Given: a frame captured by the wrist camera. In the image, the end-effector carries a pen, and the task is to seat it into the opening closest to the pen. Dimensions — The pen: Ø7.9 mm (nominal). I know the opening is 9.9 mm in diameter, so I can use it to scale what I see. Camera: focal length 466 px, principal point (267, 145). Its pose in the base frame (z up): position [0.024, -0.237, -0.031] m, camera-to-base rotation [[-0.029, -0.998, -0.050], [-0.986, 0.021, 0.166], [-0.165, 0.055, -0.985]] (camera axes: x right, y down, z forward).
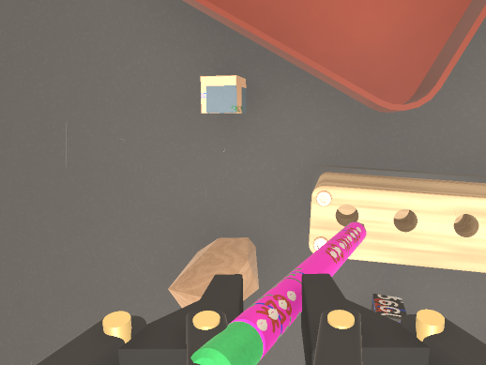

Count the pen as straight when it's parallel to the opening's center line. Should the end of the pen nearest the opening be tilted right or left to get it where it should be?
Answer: left
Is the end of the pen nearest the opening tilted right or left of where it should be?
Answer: right
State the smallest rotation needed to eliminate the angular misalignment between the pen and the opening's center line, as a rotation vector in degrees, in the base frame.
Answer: [12, -2, 0]
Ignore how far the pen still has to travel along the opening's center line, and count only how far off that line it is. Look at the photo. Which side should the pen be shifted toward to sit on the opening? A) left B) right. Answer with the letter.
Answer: A
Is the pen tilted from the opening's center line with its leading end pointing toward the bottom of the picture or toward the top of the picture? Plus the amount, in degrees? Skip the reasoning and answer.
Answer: down, 2°
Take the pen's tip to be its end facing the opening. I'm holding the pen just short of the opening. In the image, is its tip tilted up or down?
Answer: Down
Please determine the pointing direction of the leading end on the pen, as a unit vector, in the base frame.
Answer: [-0.04, -0.21, -0.98]
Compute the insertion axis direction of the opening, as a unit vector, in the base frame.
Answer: [0.00, 0.00, -1.00]
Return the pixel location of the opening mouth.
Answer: (347, 215)
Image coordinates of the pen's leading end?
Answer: (363, 224)
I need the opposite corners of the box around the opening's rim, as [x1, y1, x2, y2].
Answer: [335, 204, 358, 226]
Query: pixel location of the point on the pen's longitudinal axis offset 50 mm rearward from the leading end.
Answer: (334, 253)
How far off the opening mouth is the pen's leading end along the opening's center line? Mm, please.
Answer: Unclear when looking along the axis: probably 9 to 31 mm. A side view would help.
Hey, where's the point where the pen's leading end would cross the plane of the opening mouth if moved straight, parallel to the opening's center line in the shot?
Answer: (362, 217)
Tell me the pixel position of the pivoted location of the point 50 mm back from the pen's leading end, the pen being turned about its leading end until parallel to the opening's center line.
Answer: (369, 262)
